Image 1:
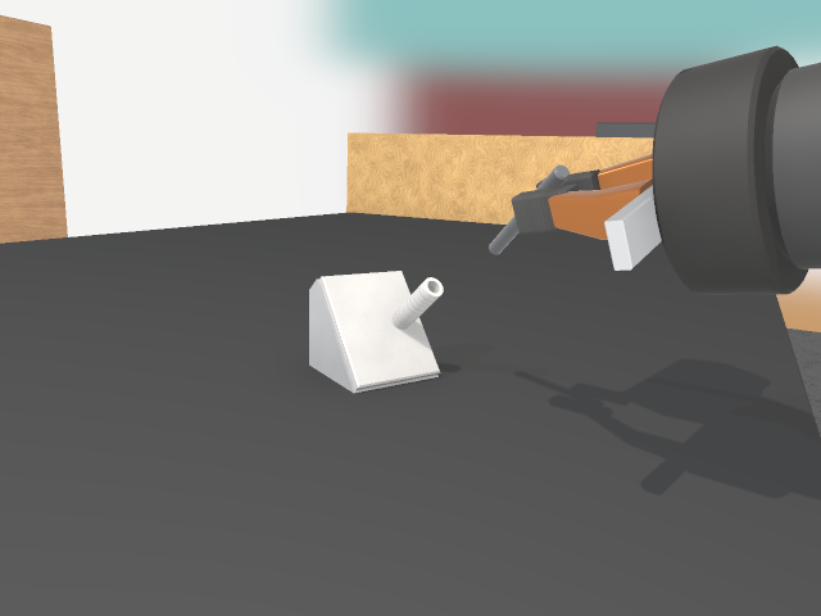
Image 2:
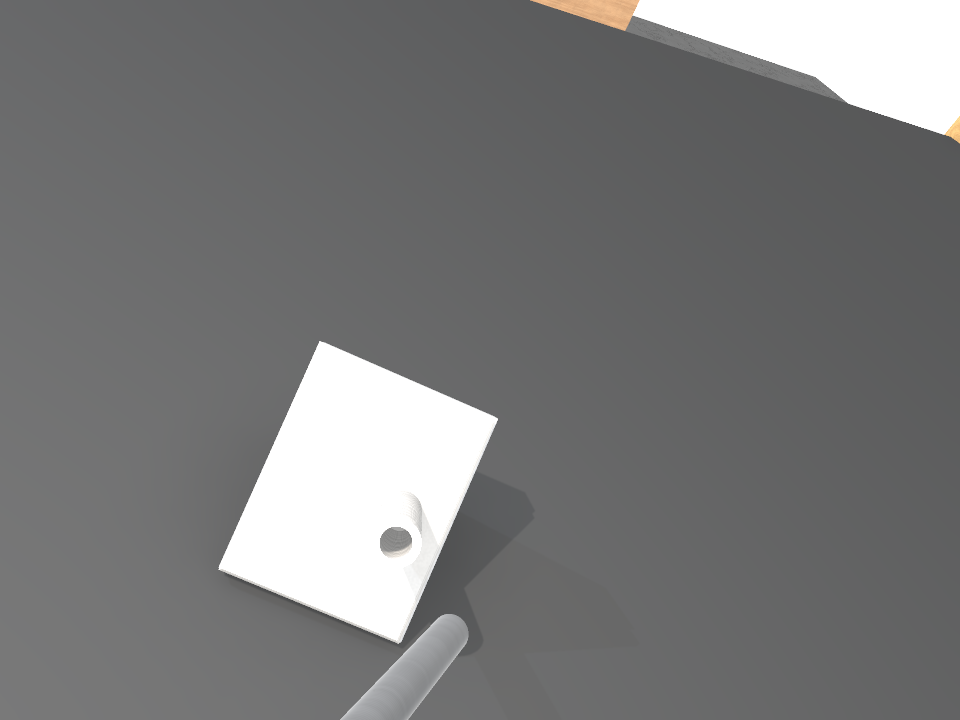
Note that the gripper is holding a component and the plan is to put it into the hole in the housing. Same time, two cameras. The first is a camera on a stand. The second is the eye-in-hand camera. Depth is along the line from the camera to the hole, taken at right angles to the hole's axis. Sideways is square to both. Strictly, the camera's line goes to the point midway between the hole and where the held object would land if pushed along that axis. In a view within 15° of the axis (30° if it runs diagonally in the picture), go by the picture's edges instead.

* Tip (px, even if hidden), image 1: (494, 249)
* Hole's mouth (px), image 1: (433, 286)
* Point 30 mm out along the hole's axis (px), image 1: (462, 257)
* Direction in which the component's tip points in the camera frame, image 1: [-0.24, 0.32, 0.92]
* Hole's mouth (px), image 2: (396, 543)
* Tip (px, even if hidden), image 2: (451, 631)
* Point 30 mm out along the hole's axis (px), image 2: (390, 578)
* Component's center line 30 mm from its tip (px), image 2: (393, 699)
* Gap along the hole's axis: 40 mm
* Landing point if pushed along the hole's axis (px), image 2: (445, 572)
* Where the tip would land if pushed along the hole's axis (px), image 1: (454, 288)

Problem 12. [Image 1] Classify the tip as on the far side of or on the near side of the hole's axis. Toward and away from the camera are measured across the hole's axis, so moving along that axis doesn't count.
Far side

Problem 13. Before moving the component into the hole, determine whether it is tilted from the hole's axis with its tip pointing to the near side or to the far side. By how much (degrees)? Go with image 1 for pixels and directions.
Far side, 18°

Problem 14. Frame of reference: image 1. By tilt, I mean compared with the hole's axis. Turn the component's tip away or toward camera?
toward

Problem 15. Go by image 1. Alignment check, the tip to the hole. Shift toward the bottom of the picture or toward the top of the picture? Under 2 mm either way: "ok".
Up

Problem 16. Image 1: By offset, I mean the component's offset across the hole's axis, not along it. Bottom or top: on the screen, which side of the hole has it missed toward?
bottom

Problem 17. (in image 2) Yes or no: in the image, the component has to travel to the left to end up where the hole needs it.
Yes

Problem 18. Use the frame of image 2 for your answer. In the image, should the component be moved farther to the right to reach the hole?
No
